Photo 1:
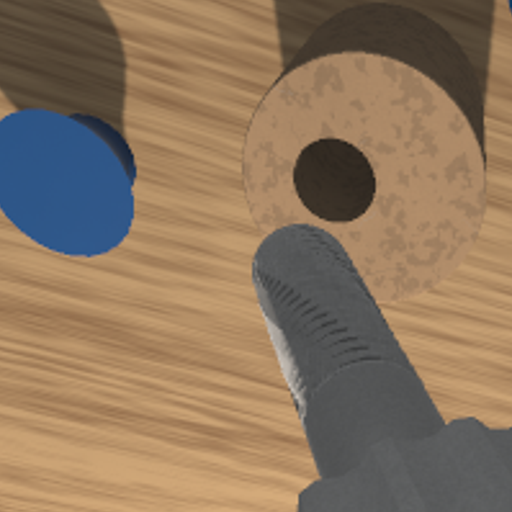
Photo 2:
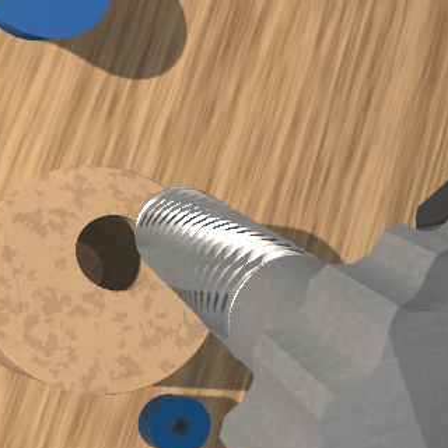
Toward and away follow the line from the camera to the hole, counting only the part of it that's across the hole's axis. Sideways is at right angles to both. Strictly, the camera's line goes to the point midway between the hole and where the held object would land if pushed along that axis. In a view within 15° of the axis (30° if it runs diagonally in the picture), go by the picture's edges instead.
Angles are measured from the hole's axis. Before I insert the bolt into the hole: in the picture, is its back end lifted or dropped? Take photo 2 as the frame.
Dropped
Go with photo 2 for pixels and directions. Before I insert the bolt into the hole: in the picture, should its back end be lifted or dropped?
Lifted
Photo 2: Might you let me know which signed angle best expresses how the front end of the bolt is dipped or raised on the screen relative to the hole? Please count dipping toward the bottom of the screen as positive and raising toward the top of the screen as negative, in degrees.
-20°
